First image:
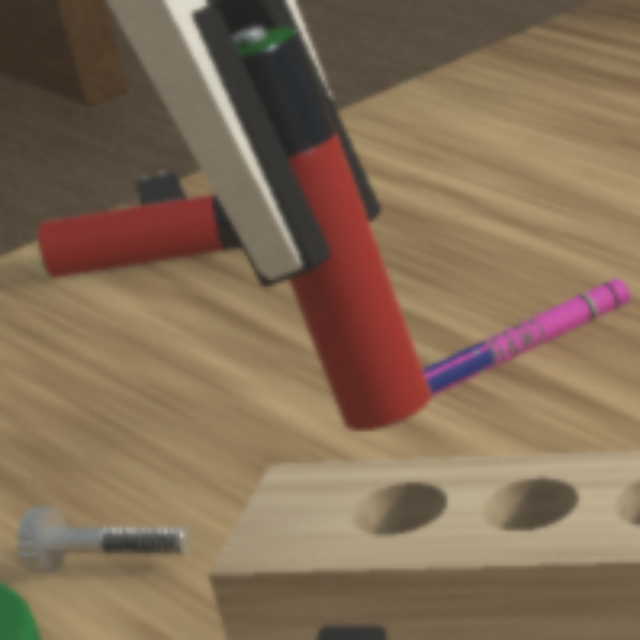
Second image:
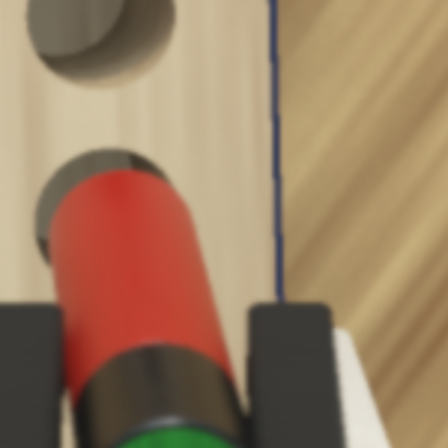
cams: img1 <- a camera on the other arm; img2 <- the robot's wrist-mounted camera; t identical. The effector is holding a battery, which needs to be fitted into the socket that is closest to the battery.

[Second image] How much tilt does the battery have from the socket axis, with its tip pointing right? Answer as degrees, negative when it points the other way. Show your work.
Tip at x=122, y=238
30 mm back along its center line: x=155, y=407
If it were straight, that would be at x=201, y=324
The difference has a component of 44.6 px left
At about 16.16 px/mm, that's 44.6 / 16.16 = 2.8 mm
Its back end leans asin(2.8 / 30) = 5° that way, so its tip points right
=> +5
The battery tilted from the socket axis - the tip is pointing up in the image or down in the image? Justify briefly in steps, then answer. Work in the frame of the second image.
Tip at x=122, y=238
30 mm back along its center line: x=155, y=407
If it were straight, that would be at x=201, y=324
The difference has a component of 83.7 px down in the image
At about 16.07 px/mm, that's 83.7 / 16.07 = 5.2 mm
Its back end leans asin(5.2 / 30) = 10° that way, so its tip points up in the image
=> up
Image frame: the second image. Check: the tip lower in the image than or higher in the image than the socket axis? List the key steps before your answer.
Tip at x=122, y=238, socket at x=108, y=222
Gap along the axis ≈ 12.5 mm
Pushed straight in, it lands at x=95, y=209
Its miss has a component of 13.0 px up in the image
Scale that way ≈ 13.08 px/mm
Offset = 13.0 / 13.08 = 1.0 mm
=> higher
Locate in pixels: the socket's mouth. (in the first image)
x=399, y=508
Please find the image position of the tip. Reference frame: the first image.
x=388, y=412
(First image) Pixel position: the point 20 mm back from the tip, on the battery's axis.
x=328, y=251
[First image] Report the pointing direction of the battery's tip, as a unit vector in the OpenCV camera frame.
[0.27, 0.87, 0.40]
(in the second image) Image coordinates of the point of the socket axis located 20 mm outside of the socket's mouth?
x=153, y=271
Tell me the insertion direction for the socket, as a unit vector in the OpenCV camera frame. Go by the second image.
[-0.17, -0.14, 0.97]
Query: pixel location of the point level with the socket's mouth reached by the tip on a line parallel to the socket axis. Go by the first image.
x=409, y=503
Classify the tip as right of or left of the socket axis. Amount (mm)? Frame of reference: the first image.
1.3 mm right
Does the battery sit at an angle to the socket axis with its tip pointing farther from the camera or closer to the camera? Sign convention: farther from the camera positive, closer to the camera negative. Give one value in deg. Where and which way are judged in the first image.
-9
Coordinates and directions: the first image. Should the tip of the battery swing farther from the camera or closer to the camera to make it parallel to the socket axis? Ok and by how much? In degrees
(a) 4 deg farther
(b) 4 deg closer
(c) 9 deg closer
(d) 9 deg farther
d
